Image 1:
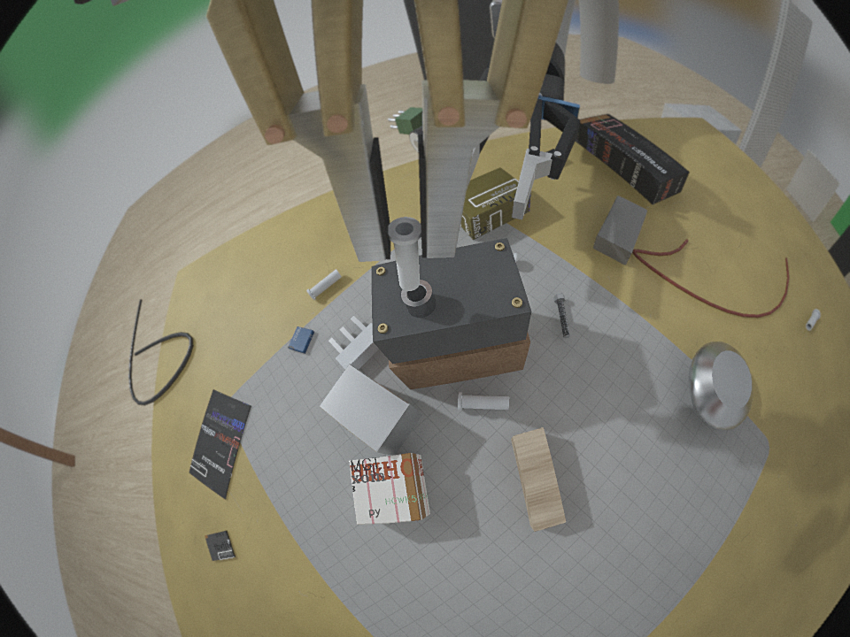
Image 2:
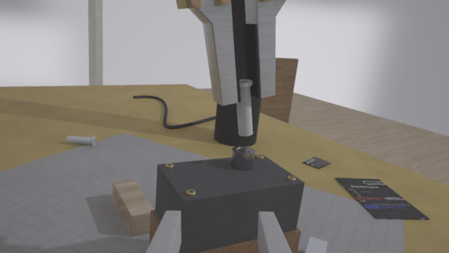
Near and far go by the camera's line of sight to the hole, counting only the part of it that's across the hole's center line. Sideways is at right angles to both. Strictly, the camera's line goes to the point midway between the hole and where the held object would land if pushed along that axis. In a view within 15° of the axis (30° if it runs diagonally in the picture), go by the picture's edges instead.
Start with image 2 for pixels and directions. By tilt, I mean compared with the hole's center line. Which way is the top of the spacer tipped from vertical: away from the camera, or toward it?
toward
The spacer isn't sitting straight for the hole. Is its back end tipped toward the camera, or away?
Toward
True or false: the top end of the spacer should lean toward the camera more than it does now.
False
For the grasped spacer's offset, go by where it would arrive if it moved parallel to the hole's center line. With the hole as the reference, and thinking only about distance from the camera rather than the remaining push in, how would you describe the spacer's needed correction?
Closer to the camera
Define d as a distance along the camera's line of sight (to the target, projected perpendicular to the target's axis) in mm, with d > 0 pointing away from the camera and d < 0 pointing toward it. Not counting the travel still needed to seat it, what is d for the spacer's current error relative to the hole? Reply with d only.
1.3
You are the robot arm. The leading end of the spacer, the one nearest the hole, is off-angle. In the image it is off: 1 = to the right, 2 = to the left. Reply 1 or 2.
1
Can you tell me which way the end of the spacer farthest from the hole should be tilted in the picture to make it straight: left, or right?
Right
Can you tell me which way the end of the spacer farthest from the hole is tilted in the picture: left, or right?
Left
